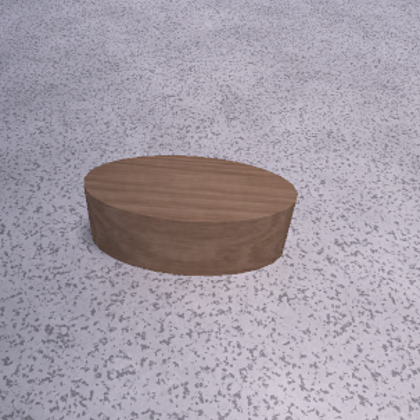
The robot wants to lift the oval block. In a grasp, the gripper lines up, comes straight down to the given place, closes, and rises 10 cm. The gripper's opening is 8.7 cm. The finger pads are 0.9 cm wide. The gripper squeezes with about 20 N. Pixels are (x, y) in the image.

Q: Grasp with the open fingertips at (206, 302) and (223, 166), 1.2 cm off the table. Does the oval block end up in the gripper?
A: Yes.
